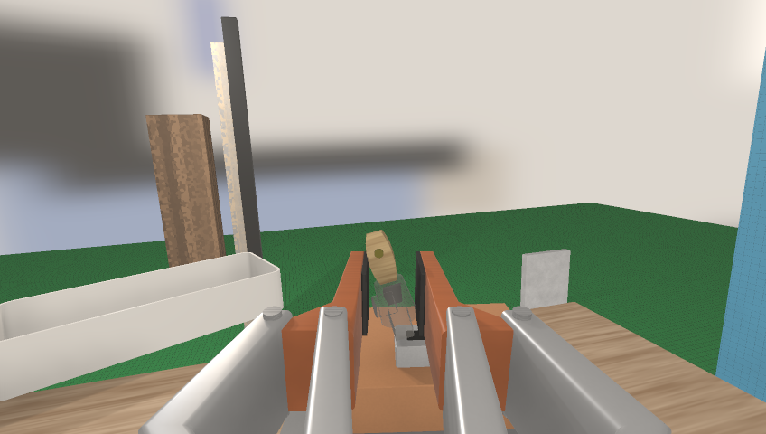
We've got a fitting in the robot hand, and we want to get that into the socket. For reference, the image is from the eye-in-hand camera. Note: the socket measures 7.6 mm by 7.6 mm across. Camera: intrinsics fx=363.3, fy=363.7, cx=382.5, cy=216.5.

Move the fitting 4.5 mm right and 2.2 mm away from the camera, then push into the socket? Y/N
No. Tilt the fitting's upper end 14 degrees right and 2 degrees away from the camera, pivoting on its lower end. Then make that move, and push it straight in.
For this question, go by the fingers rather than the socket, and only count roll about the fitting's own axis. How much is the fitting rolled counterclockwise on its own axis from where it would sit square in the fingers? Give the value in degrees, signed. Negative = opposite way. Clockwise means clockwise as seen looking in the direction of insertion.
0
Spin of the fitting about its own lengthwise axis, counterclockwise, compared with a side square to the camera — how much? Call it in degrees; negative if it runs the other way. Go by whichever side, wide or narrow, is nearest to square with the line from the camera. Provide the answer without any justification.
-6
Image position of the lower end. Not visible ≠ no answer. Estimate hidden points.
[404, 333]
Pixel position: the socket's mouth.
[416, 335]
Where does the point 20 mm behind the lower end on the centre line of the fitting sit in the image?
[390, 288]
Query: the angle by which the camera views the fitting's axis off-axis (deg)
60
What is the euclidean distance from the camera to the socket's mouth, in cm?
15.3 cm
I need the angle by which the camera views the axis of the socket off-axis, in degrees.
61
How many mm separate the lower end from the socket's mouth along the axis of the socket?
1.8 mm
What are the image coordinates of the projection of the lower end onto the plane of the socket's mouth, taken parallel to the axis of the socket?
[404, 337]
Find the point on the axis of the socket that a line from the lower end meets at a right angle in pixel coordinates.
[415, 330]
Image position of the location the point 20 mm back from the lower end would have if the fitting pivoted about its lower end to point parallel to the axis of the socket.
[403, 285]
